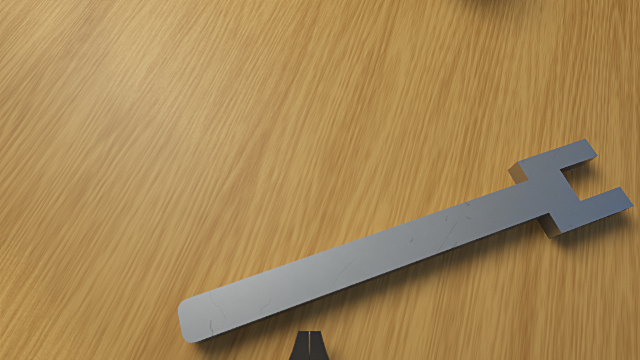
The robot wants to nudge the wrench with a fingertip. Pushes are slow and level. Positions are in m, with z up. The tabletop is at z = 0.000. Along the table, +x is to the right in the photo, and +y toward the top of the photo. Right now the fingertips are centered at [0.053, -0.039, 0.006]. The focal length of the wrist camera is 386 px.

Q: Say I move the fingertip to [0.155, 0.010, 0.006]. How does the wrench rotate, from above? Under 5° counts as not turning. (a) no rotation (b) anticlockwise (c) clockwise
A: a
